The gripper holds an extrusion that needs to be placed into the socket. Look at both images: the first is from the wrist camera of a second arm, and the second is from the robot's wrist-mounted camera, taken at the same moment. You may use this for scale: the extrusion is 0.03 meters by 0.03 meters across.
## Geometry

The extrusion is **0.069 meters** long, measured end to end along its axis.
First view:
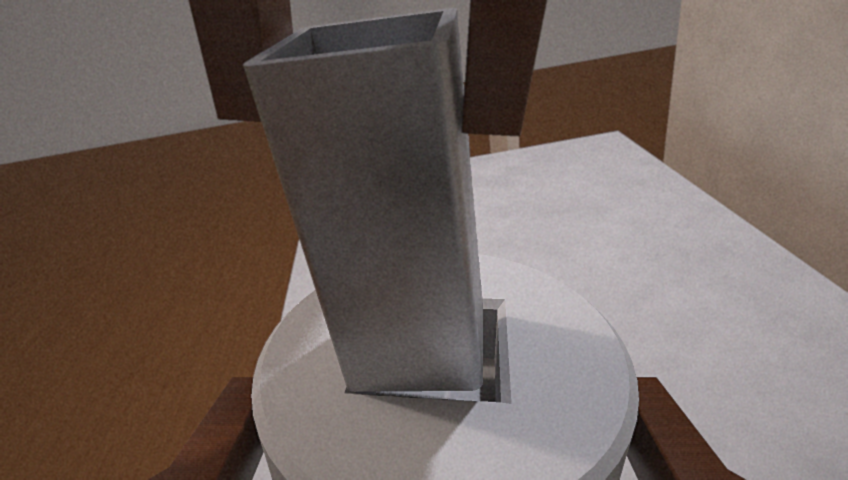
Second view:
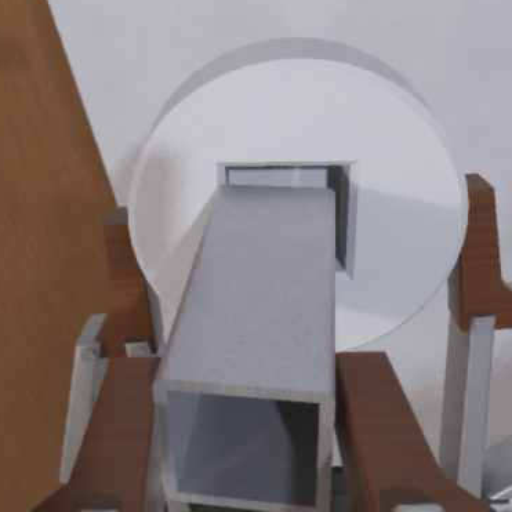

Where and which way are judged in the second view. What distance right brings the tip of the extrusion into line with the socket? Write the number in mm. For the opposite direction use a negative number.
+3

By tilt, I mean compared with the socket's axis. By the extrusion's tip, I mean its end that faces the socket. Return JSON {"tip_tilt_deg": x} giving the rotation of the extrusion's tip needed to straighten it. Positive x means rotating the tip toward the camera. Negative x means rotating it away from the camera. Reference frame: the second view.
{"tip_tilt_deg": -2}

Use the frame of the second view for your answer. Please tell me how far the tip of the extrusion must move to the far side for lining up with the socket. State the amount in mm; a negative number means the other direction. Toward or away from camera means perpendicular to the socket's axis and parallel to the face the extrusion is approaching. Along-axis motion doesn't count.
-2

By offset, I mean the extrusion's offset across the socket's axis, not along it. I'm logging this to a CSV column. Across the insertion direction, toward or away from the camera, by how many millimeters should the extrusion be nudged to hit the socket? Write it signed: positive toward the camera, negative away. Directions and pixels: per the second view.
2

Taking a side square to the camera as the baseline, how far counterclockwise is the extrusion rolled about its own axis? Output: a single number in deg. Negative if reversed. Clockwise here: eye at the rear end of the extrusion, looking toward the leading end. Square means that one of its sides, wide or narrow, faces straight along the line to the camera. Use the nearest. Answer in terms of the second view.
+7

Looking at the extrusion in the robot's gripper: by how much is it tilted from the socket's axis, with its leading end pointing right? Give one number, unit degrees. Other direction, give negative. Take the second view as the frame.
+6

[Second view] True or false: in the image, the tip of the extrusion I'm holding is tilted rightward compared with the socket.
True
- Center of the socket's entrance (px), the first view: x=433, y=341
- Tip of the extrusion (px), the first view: x=419, y=340
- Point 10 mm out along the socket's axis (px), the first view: x=432, y=308
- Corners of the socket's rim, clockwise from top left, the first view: x=381, y=298, x=497, y=303, x=501, y=396, x=355, y=387
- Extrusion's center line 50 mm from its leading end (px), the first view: x=382, y=143
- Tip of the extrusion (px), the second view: x=275, y=236
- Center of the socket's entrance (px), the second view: x=287, y=224
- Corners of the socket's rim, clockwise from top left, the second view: x=224, y=169, x=351, y=168, x=346, y=276, x=228, y=275
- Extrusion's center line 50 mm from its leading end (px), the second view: x=255, y=372
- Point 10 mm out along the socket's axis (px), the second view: x=288, y=243
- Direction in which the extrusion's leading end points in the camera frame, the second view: [0.16, -0.46, 0.87]
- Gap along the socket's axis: 2 mm
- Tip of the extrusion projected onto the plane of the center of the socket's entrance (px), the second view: x=275, y=232
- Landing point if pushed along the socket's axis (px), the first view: x=419, y=347
